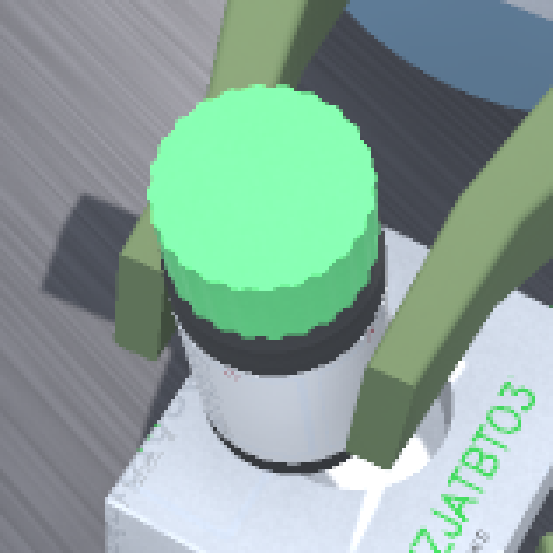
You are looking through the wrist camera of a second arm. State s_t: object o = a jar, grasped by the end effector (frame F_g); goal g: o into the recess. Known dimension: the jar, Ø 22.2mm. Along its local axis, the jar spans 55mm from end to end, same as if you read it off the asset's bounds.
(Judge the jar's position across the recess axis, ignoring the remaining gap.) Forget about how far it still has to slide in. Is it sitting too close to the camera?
Yes
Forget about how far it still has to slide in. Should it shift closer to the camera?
No
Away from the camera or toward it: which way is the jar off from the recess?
toward
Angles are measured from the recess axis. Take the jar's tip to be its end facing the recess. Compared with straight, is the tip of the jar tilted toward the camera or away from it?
The tip is tilted 10° away from the camera.
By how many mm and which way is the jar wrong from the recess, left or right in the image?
6.3 mm left
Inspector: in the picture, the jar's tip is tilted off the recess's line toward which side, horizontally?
Right
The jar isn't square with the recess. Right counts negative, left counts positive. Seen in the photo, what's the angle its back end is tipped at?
6°
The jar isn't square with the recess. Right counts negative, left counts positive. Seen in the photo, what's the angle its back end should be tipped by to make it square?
-6°
